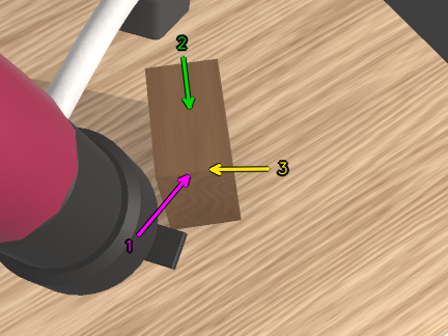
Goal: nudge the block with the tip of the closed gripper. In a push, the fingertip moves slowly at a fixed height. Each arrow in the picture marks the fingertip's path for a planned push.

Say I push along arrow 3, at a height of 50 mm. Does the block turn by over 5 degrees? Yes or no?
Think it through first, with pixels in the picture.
The push goes from (268, 169) to (211, 169).
In the picture, it goes mostly left.
The center of mass is at (194, 145). Projected to the push's height, it's at (191, 134).
The push's line passes below the center of mass.
Pushing left, below the center of mass, turns it clockwise.
Answer: Yes
